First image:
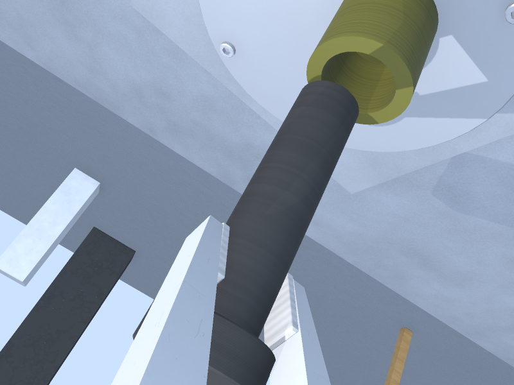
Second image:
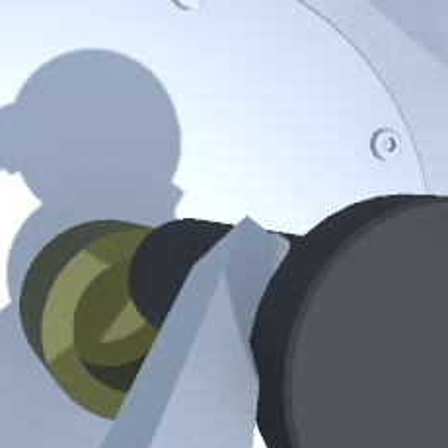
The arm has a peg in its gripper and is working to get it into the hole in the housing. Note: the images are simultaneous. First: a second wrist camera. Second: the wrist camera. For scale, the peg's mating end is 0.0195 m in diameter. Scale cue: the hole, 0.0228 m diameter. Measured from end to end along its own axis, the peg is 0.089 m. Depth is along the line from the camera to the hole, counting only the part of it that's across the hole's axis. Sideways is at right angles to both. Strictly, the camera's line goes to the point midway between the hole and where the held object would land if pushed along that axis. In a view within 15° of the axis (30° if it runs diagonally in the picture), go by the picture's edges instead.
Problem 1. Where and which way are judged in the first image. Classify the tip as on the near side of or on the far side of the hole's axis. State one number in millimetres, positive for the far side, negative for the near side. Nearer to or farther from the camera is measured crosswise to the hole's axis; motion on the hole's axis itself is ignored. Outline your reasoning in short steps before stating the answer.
The first image: tip at (330, 101), hole at (357, 84)
The second image: tip at (184, 275), hole at (142, 325)
Let g be the gap along the axis, d the offset away from the first image's camera, and s the offset to the right in the first image
s ≈ -5.0 mm
In the first image it looks 8.0 mm out along the axis: 0.68 g + 0.74 d + 0.02 s = 8.0
In the second image it looks -10.4 mm across the axis (down is positive): -0.91 d + 0.42 s = -10.4
Solving: g = 2.0 mm, d = 9.1 mm
Answer: 9.1

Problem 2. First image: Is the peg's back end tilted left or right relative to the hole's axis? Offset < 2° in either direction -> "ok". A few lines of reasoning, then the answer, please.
Tip at (330, 101)
50 mm back along its center line: (265, 228)
If it were straight, that would be at (265, 228)
The difference has a component of 0.0 px right
At about 3.86 px/mm, that's 0.0 / 3.86 = 0.0 mm
Its back end leans asin(0.0 / 50) = 0° that way
Answer: ok

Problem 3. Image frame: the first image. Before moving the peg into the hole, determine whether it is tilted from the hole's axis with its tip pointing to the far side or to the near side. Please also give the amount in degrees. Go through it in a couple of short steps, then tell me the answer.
Tip at (330, 101)
50 mm back along its center line: (265, 228)
If it were straight, that would be at (265, 228)
The difference has a component of 0.0 px to the far side
At about 1.7 px/mm, that's 0.0 / 1.7 = 0.0 mm
Its back end leans asin(0.0 / 50) = 0° that way
Answer: 0°

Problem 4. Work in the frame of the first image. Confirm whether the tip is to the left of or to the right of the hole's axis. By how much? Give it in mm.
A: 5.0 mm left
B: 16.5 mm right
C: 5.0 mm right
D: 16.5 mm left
A
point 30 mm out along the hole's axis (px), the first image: (322, 156)
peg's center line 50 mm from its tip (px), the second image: (291, 314)
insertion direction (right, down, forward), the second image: [-0.42, 0.00, 0.91]
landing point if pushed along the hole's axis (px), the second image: (181, 274)
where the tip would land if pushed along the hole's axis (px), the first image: (332, 97)
